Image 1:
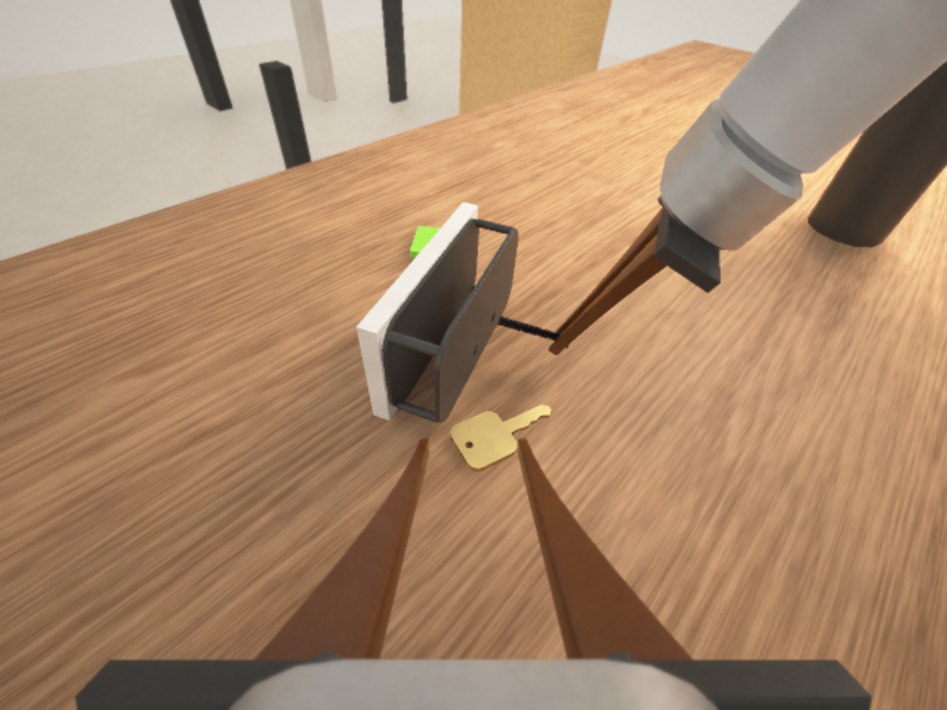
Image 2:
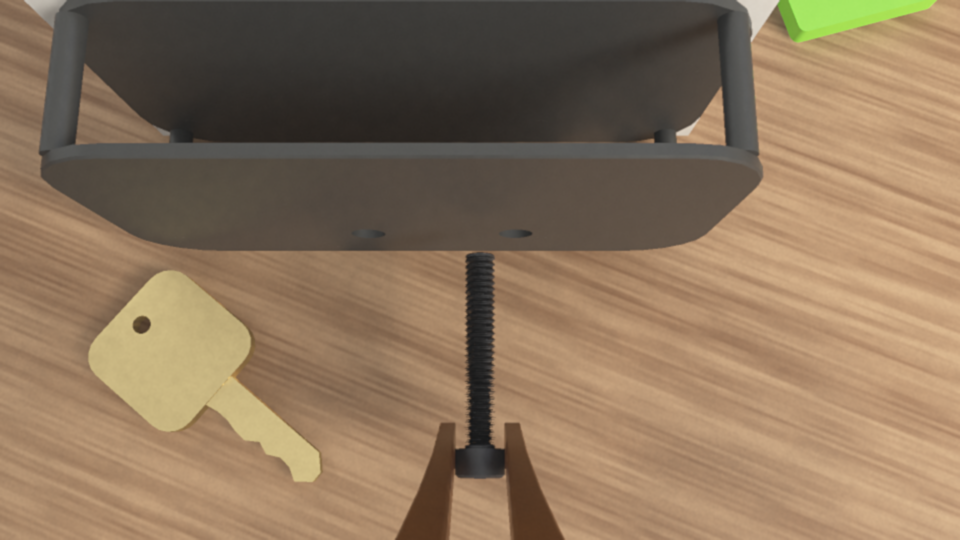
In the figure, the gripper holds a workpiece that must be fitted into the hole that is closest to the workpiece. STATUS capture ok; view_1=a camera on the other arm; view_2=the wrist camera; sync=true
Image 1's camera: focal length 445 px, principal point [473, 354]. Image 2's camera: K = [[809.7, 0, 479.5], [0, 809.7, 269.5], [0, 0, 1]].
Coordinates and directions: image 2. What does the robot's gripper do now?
Move the workpiece 7.2 mm right and 6.4 mm farther from the camera. Then slide it straight in.
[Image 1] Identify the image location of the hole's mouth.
[493, 317]
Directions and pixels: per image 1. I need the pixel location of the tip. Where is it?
[499, 320]
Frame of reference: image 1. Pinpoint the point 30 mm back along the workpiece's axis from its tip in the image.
[549, 334]
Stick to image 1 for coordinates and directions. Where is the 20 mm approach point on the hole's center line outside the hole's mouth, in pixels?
[524, 327]
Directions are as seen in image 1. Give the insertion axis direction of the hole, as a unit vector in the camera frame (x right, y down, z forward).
[-0.93, -0.29, 0.22]
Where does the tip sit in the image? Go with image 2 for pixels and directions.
[480, 255]
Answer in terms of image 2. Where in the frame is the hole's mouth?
[515, 233]
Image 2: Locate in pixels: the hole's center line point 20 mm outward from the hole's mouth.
[516, 331]
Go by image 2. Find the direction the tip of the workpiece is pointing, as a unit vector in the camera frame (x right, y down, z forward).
[0.00, -0.98, 0.21]
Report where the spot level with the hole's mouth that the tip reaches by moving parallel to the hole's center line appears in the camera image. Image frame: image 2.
[480, 225]
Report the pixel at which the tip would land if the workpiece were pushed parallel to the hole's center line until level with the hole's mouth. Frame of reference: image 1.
[489, 317]
